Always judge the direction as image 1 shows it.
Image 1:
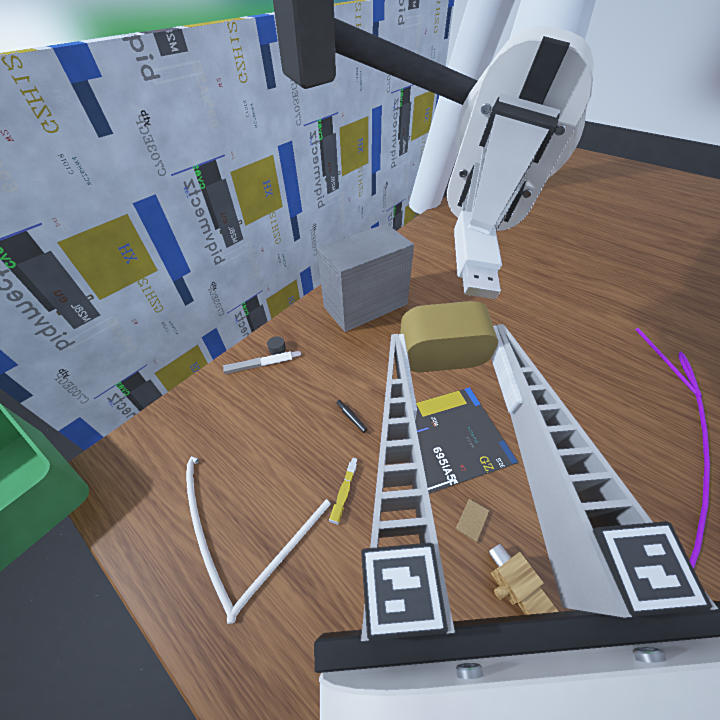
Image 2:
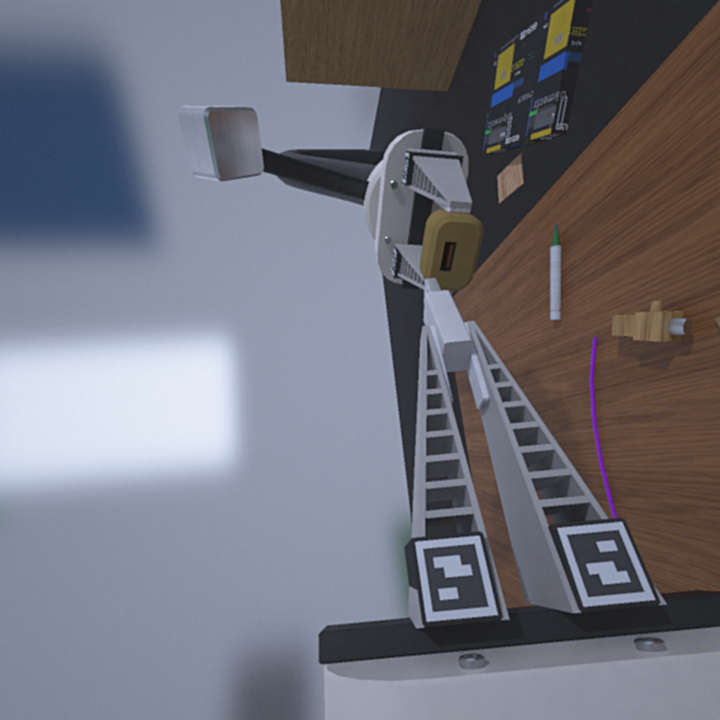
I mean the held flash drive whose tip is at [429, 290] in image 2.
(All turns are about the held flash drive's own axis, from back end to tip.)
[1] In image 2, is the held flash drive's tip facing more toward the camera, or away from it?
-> Away
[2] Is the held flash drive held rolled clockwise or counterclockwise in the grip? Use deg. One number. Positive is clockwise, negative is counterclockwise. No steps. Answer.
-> 0
